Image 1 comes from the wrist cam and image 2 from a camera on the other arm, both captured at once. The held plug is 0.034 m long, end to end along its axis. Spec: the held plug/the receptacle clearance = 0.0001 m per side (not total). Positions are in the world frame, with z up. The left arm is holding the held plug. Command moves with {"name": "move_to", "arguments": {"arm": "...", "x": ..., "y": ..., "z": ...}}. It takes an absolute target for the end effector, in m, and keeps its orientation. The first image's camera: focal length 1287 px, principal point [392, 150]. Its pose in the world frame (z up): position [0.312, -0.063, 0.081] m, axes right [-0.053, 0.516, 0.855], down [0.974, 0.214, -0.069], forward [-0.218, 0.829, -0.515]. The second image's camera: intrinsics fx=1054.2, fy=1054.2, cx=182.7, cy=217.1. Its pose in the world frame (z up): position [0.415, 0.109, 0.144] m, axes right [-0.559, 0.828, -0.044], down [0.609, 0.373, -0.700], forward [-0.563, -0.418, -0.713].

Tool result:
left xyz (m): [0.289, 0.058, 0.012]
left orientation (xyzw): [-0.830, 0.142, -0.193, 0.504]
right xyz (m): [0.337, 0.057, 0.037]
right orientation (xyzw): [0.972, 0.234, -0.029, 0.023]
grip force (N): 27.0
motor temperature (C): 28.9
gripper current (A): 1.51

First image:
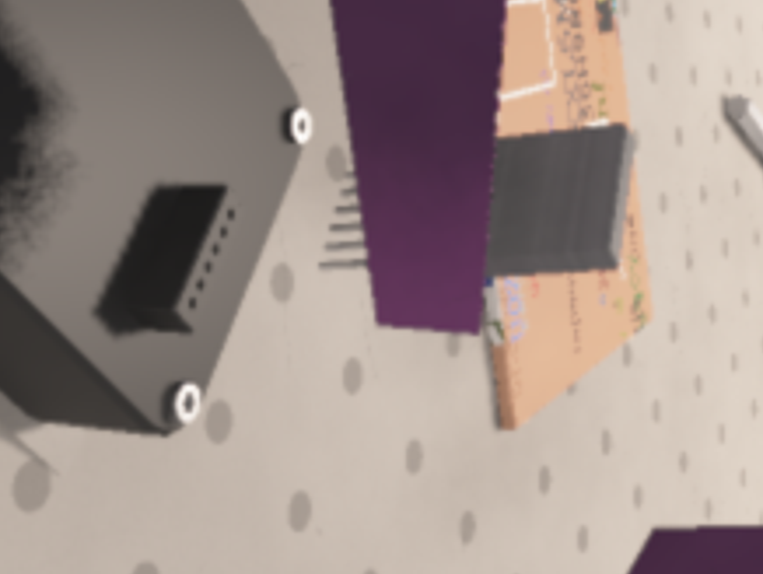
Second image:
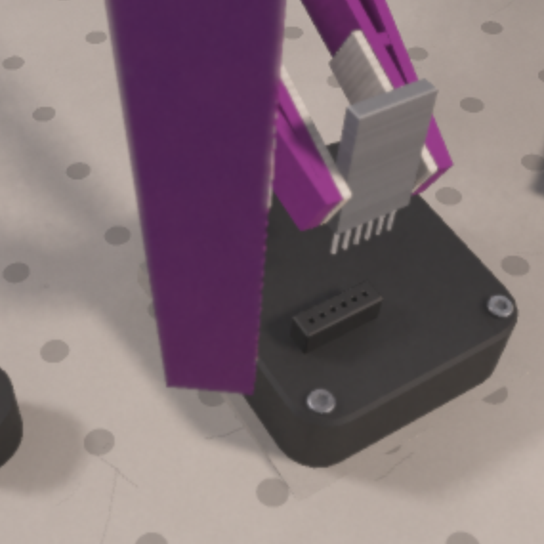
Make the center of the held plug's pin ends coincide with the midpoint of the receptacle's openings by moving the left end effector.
{"name": "move_to", "arguments": {"arm": "left", "x": 0.293, "y": 0.057, "z": -0.004}}
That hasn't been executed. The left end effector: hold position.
{"name": "move_to", "arguments": {"arm": "left", "x": 0.289, "y": 0.058, "z": 0.012}}
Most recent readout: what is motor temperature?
28.9 C
